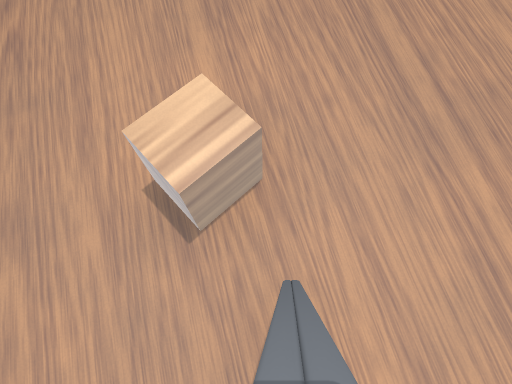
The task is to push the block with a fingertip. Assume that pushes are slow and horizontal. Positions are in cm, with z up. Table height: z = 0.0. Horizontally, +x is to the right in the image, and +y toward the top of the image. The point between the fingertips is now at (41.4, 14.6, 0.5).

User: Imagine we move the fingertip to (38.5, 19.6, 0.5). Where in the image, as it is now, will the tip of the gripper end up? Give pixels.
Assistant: (221, 170)

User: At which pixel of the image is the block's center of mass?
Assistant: (201, 157)

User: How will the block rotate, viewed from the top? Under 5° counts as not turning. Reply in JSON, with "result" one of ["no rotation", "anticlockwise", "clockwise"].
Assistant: {"result": "anticlockwise"}

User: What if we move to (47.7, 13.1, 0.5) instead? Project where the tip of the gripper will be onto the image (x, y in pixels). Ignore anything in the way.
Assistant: (463, 326)

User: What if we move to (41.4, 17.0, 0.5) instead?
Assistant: (288, 226)

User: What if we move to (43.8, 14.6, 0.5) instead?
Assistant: (351, 286)

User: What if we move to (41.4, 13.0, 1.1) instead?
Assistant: (293, 327)
